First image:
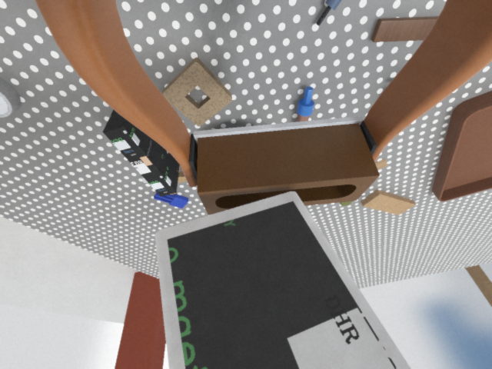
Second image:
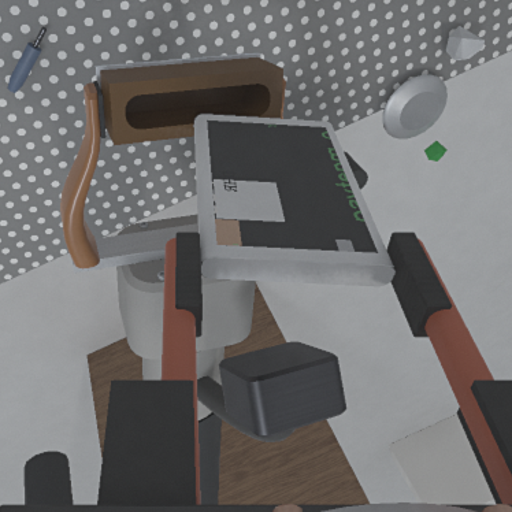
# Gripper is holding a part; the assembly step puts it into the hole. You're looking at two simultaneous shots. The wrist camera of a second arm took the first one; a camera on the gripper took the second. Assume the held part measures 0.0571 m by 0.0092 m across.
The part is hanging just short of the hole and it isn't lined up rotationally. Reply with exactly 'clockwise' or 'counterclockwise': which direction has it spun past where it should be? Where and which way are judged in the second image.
clockwise

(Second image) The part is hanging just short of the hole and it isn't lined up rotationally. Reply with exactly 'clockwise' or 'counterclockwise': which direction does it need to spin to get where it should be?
counterclockwise

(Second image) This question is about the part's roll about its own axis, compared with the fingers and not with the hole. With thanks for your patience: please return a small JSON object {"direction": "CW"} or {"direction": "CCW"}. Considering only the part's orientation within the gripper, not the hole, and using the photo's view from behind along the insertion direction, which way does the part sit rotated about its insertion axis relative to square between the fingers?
{"direction": "CW"}

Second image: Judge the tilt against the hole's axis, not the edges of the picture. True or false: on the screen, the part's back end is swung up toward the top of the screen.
False

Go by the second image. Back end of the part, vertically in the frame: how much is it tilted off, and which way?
14°, down

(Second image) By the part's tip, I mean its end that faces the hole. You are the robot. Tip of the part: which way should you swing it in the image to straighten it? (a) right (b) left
b

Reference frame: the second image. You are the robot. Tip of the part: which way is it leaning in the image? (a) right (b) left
a

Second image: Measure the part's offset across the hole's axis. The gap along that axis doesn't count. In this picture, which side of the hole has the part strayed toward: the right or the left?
It has strayed toward the right.

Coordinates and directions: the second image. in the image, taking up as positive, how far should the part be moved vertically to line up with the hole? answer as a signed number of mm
+8.0 mm
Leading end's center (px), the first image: [230, 215]
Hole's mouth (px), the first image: [285, 197]
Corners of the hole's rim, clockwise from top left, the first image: [213, 197], [360, 183], [348, 197], [218, 209]
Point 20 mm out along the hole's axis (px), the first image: [293, 242]
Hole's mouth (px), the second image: [200, 106]
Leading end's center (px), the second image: [263, 127]
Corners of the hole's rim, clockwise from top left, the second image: [124, 96], [270, 82], [269, 115], [126, 131]
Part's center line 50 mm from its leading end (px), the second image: [281, 203]
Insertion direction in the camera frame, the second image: [-0.26, -0.38, 0.89]
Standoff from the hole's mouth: 9.5 mm
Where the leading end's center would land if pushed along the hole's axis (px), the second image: [254, 120]
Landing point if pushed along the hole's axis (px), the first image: [229, 193]

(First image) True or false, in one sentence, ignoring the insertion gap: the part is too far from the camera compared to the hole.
False, it is not too far from the camera.

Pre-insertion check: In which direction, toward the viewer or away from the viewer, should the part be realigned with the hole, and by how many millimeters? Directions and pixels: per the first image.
Away from the viewer, 10.4 mm
